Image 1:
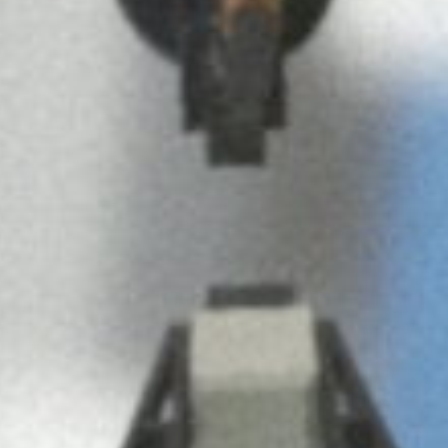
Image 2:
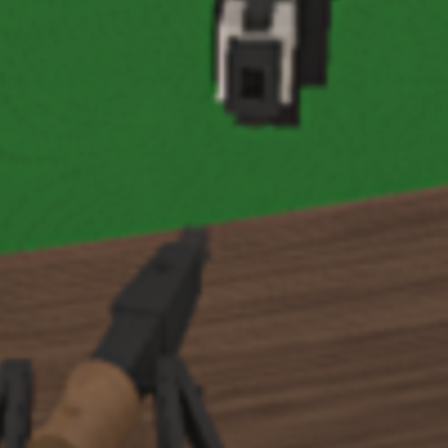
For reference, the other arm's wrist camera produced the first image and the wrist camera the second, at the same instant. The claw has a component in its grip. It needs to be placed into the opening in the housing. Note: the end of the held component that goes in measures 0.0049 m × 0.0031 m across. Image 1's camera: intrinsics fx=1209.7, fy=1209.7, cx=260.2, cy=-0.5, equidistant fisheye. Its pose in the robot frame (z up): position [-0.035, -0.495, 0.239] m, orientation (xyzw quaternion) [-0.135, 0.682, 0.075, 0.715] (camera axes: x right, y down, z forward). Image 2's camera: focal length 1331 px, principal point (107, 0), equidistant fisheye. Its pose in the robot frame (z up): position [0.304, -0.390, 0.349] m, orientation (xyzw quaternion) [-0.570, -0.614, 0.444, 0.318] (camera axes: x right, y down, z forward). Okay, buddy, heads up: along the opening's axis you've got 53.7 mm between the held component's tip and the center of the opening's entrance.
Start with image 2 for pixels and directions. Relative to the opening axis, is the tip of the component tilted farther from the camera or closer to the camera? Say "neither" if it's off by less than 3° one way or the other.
closer

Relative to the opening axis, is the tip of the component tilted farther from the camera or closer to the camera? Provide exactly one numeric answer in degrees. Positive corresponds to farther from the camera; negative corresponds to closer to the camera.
-5

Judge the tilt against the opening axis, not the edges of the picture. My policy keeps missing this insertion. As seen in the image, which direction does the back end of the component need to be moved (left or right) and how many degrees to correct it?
Right, 12 degrees

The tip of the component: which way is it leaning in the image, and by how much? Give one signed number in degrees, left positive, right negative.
-12°

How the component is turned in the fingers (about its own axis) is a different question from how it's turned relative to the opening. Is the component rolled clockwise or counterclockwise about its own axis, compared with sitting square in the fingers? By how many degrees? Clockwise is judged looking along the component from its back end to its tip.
Can't tell exactly from this view: probably between 13° clockwise and 18° counterclockwise. I'd look again from closer, or from another side.

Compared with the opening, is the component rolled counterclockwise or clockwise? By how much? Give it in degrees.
Hard to tell from this view: probably between 13° clockwise and 18° counterclockwise. I'd look again from closer, or from another side.
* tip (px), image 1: (244, 128)
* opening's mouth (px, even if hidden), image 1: (251, 315)
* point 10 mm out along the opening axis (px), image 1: (250, 277)
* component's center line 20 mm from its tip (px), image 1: (249, 65)
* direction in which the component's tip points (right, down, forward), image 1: [-0.03, 0.49, -0.87]
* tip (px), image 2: (198, 240)
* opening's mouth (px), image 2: (252, 84)
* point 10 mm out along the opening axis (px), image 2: (248, 109)
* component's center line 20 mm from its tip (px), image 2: (148, 325)
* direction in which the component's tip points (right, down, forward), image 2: [0.36, -0.38, 0.85]
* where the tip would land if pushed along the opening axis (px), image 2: (228, 83)
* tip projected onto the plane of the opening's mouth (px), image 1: (250, 289)
